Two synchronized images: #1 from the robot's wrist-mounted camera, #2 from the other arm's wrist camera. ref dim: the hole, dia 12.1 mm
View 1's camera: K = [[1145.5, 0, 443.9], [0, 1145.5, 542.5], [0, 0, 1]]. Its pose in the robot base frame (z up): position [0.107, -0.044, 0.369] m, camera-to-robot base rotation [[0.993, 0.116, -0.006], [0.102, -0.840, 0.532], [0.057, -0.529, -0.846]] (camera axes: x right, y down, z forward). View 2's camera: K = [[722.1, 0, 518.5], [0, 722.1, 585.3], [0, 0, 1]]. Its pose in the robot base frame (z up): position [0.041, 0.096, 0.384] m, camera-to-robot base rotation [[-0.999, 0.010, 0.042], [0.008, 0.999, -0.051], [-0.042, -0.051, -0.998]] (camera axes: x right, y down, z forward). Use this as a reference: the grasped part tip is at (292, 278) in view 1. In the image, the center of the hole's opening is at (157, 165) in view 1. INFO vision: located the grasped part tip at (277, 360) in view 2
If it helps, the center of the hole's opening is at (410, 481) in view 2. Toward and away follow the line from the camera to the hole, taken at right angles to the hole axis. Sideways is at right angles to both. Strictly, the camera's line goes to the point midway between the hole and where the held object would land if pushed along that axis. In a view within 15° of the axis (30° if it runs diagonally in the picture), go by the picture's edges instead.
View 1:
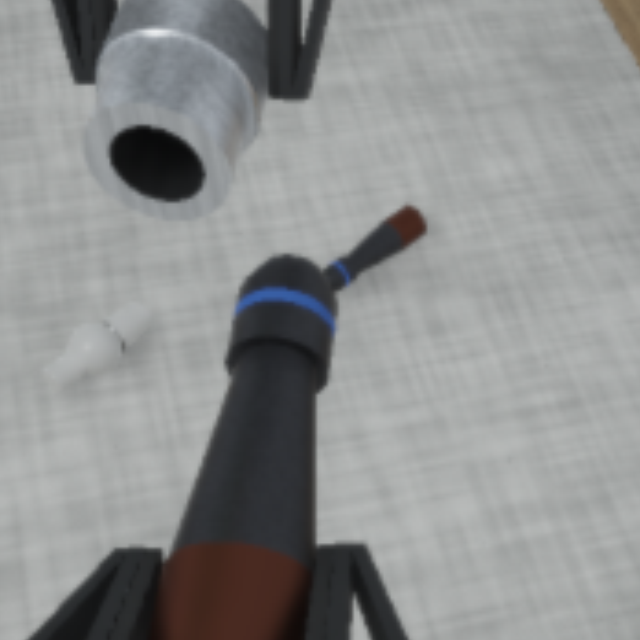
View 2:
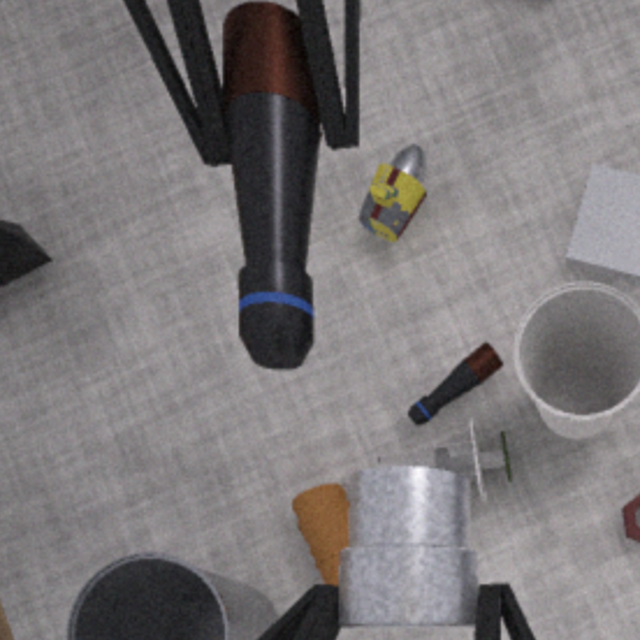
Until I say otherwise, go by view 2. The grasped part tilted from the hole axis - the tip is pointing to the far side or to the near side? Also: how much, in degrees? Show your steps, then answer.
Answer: Tip at (277, 360)
50 mm back along its center line: (272, 76)
If it were straight, that would be at (283, 73)
The difference has a component of 4.9 px to the far side
At about 4.56 px/mm, that's 4.9 / 4.56 = 1.1 mm
Its tail end leans asin(1.1 / 50) = 1° that way, so its tip points to the near side
Answer: near side, 1°

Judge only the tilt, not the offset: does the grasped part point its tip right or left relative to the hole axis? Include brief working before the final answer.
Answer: Tip at (277, 360)
50 mm back along its center line: (272, 76)
If it were straight, that would be at (283, 73)
The difference has a component of 11.8 px left
At about 6.3 px/mm, that's 11.8 / 6.3 = 1.9 mm
Its tail end leans asin(1.9 / 50) = 2° that way, so its tip points right
Answer: right

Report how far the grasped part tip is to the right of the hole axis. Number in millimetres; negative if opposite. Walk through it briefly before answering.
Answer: Tip at (277, 360), hole at (410, 481)
Gap along the axis ≈ 19.5 mm
Pushed straight in, it lands at (275, 478)
Its miss has a component of 135.4 px left
Scale that way ≈ 6.35 px/mm
Offset = 135.4 / 6.35 = 21.3 mm
Answer: -21.3
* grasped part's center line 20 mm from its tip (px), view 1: (269, 414)
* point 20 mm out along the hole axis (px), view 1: (119, 279)
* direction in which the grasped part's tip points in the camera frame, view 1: [0.06, -0.87, 0.50]
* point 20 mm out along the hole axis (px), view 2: (411, 362)
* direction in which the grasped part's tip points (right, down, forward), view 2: [0.05, 0.99, -0.09]
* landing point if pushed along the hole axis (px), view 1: (319, 164)
